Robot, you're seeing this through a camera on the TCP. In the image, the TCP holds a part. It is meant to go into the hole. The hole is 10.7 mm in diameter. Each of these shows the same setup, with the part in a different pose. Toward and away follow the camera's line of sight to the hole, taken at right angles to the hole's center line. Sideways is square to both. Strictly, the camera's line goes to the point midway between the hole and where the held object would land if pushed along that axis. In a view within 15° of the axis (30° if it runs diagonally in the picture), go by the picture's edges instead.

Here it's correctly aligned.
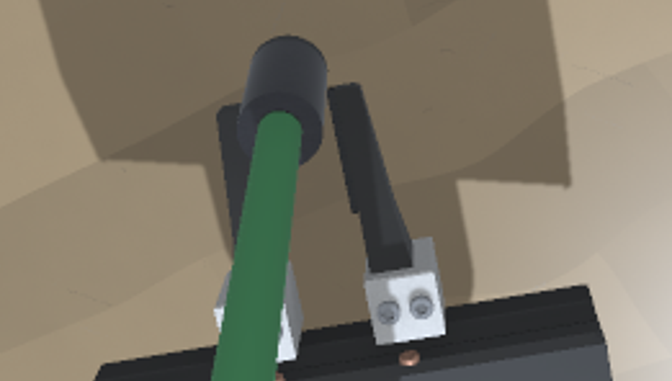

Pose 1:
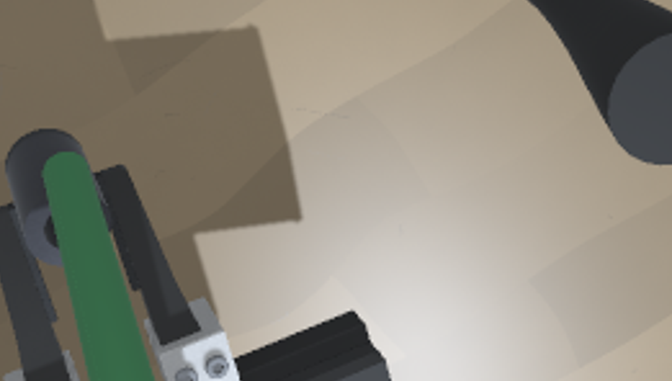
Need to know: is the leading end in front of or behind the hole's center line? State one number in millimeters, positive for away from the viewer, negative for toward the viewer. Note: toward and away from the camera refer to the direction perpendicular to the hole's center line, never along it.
-14

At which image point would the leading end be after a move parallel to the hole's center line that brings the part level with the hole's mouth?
[65, 171]

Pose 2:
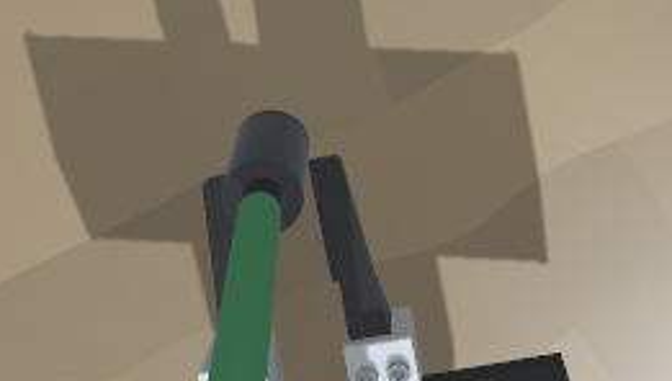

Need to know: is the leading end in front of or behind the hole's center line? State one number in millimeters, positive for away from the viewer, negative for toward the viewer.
0

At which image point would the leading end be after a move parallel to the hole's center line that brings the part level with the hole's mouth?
[262, 199]

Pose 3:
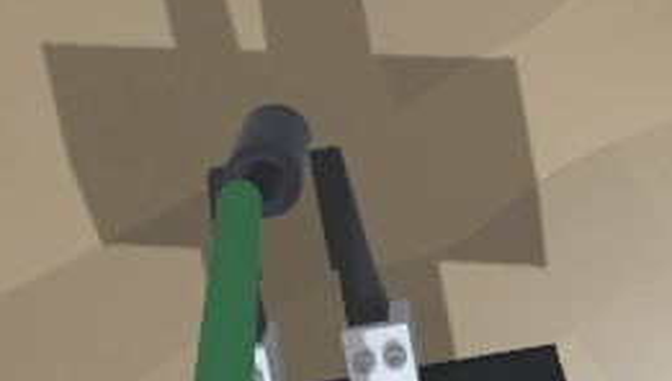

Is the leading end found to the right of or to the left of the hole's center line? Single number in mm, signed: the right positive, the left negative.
-4

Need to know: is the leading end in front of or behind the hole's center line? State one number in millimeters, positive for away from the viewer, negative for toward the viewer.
-1

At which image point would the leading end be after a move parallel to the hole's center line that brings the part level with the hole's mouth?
[249, 171]

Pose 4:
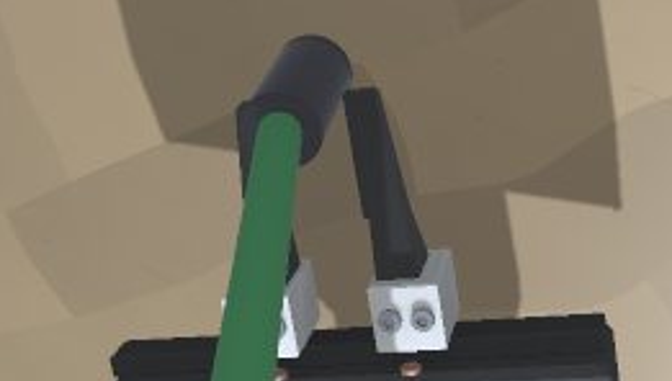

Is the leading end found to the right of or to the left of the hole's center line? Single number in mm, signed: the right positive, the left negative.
0

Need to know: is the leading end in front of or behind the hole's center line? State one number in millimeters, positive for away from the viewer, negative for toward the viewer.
0

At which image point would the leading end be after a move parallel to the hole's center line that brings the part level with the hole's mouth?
[280, 129]

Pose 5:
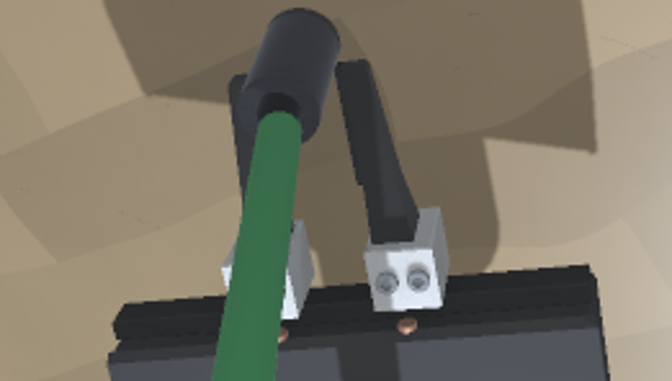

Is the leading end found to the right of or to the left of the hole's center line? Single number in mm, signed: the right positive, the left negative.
2

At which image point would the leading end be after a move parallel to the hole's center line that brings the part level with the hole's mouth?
[285, 113]

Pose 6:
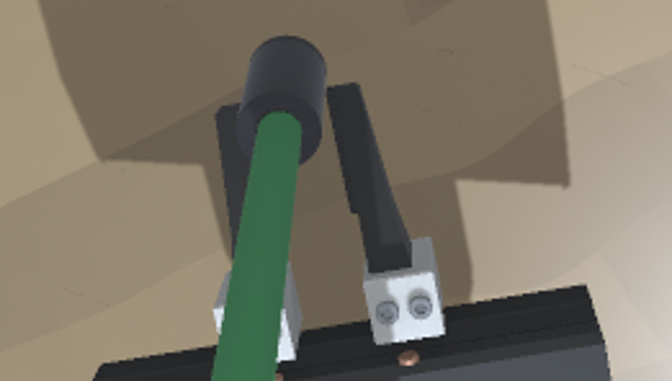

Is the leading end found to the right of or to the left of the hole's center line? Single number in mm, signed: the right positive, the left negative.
0

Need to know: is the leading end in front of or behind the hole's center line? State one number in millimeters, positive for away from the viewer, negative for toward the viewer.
0

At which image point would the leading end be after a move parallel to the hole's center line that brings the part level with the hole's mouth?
[279, 131]

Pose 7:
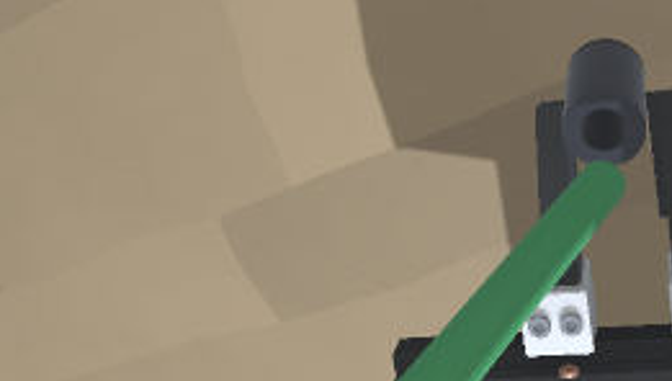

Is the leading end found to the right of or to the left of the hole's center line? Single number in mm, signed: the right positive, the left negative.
0

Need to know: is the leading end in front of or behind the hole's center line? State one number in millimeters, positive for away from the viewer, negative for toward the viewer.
0

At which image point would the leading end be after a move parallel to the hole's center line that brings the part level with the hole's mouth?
[605, 129]
